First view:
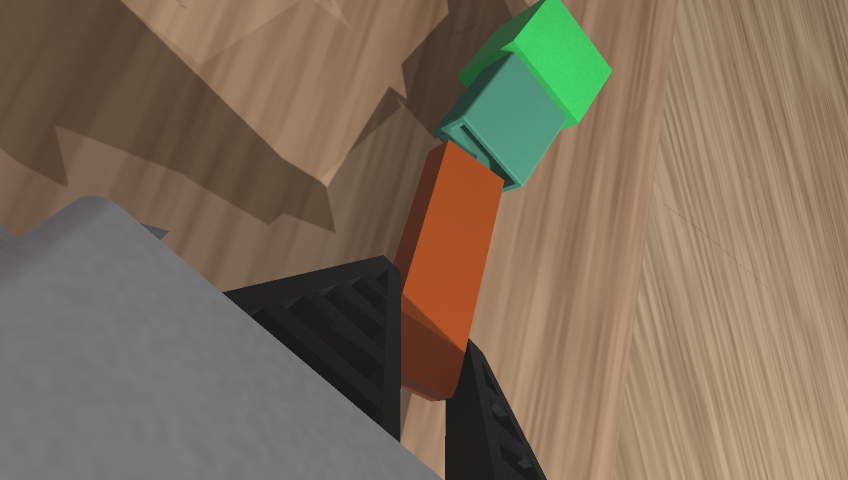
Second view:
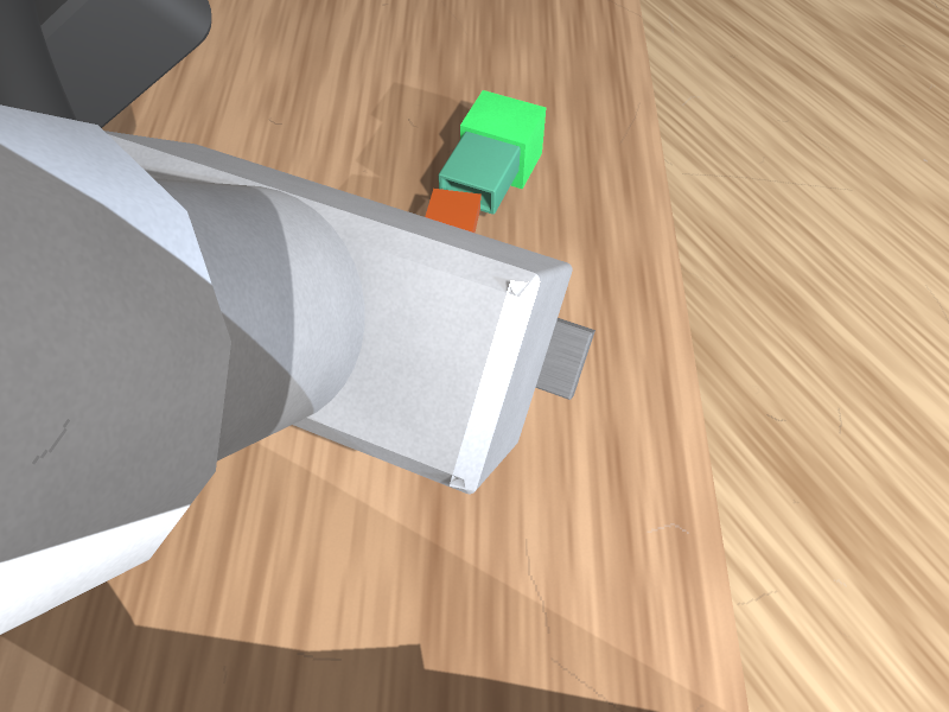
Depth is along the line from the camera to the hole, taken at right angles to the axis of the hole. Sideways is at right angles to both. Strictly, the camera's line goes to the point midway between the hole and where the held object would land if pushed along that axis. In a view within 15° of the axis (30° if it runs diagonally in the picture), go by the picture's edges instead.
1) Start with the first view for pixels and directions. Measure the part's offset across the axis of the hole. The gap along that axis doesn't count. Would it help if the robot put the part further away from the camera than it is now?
Yes

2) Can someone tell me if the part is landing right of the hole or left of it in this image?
It's landing left of it.

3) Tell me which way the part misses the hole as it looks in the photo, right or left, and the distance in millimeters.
Left, 0.9 millimeters

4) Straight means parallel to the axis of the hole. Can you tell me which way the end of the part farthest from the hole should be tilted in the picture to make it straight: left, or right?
Left
